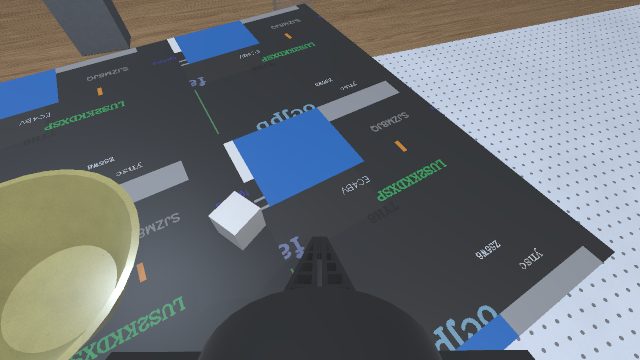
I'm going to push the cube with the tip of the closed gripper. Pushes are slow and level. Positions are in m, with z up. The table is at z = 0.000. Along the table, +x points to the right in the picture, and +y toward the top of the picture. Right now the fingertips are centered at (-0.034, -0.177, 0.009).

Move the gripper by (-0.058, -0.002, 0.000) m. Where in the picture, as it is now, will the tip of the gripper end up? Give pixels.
(218, 242)

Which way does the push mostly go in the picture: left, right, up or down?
left

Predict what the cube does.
It slides, and turns clockwise by about 35° (seen from above).

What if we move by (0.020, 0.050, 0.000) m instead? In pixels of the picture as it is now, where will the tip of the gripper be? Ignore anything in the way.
(349, 170)

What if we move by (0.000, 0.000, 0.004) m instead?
(319, 236)
